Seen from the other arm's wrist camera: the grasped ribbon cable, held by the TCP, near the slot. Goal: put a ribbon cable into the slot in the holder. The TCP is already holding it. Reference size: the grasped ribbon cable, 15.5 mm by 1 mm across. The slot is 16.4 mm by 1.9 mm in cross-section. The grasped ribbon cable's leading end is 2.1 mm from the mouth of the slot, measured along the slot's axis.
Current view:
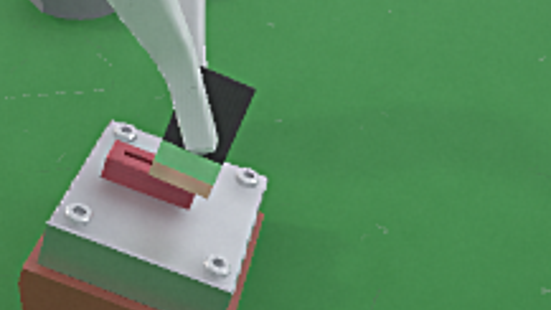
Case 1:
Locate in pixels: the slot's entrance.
[155, 163]
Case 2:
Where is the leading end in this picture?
[178, 185]
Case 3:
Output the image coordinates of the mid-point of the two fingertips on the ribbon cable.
[206, 145]
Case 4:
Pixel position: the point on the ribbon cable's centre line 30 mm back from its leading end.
[222, 80]
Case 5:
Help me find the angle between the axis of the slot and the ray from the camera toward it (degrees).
57.1°
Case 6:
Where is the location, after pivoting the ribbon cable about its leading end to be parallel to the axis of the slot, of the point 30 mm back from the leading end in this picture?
[213, 80]
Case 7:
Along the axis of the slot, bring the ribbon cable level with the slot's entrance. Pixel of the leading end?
[175, 192]
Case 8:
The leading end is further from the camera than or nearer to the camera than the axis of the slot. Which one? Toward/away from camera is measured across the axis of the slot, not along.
nearer
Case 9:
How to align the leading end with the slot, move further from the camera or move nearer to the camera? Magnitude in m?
further, 0.0094 m
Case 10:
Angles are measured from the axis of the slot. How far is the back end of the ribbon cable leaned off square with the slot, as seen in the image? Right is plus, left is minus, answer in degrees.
3.8°
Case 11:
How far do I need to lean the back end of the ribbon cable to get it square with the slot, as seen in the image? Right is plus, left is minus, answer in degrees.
-3.8°
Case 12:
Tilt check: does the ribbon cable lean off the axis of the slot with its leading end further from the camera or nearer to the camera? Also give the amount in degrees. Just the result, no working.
nearer, 2.7°
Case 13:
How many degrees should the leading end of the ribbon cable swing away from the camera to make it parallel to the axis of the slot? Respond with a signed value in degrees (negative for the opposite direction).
2.7
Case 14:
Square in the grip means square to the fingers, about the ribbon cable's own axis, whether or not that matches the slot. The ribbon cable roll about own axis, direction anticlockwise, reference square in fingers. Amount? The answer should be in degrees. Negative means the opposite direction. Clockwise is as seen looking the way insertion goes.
-0.1
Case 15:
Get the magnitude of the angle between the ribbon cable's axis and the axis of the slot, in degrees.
4.6°
